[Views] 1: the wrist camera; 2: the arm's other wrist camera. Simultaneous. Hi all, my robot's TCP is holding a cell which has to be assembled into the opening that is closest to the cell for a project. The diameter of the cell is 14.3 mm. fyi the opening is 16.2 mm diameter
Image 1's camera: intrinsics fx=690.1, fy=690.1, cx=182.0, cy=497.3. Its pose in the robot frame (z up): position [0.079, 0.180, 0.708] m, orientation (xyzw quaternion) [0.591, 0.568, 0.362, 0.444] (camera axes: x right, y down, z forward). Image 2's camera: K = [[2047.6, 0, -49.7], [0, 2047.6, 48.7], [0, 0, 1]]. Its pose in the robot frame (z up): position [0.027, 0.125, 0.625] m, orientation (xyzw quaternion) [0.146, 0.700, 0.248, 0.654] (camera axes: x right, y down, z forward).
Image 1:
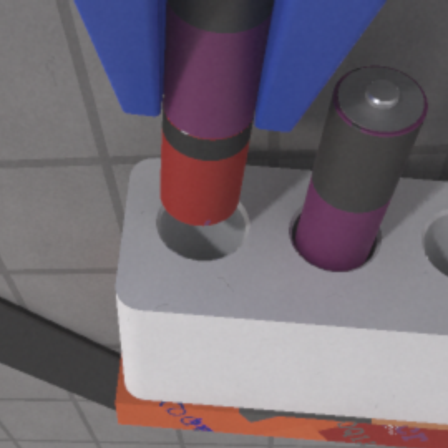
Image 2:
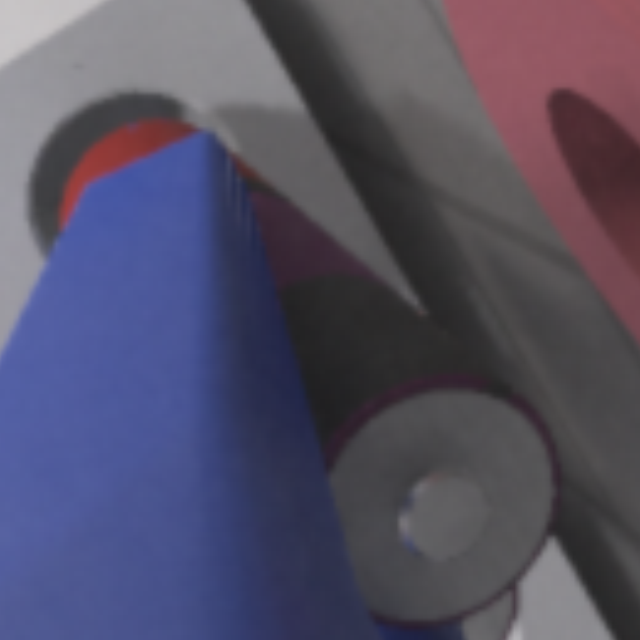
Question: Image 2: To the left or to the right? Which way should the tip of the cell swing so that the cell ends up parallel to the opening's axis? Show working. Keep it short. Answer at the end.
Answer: Tip at (153, 209)
50 mm back along its center line: (437, 507)
If it were straight, that would be at (407, 498)
The difference has a component of 30.5 px to the right
At about 18.54 px/mm, that's 30.5 / 18.54 = 1.6 mm
Its back end leans asin(1.6 / 50) = 2° that way, so its tip points to the left
Answer: Right
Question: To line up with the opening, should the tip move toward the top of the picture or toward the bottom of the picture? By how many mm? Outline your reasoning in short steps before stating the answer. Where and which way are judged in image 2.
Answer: Tip at (153, 209), opening at (137, 195)
Gap along the axis ≈ 6.6 mm
Pushed straight in, it lands at (130, 184)
Its miss has a component of 10.5 px toward the top of the picture
Scale that way ≈ 12.32 px/mm
Offset = 10.5 / 12.32 = 0.9 mm
Answer: Down, 0.9 mm
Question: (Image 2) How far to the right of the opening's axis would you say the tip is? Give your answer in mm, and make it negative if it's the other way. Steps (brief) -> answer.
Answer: Tip at (153, 209), opening at (137, 195)
Gap along the axis ≈ 6.6 mm
Pushed straight in, it lands at (130, 184)
Its miss has a component of 6.3 px to the left
Scale that way ≈ 12.5 px/mm
Offset = 6.3 / 12.5 = 0.5 mm
Answer: -0.5
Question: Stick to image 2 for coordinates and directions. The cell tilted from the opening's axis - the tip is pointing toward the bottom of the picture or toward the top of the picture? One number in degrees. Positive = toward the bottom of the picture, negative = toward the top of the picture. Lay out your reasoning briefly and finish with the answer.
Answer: Tip at (153, 209)
50 mm back along its center line: (437, 507)
If it were straight, that would be at (407, 498)
The difference has a component of 11.2 px toward the bottom of the picture
At about 18.05 px/mm, that's 11.2 / 18.05 = 0.6 mm
Its back end leans asin(0.6 / 50) = 1° that way, so its tip points toward the top of the picture
Answer: -1
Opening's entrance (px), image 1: (202, 222)
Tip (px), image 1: (199, 196)
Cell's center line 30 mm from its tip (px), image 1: (217, 29)
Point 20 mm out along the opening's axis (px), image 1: (209, 133)
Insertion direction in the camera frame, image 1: [-0.03, 0.34, 0.94]
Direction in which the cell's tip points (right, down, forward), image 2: [-0.20, -0.23, 0.95]
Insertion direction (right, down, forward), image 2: [-0.17, -0.22, 0.96]
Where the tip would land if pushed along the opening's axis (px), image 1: (197, 222)
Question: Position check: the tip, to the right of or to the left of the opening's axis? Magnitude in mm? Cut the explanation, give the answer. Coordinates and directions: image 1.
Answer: Left, 1.0 mm
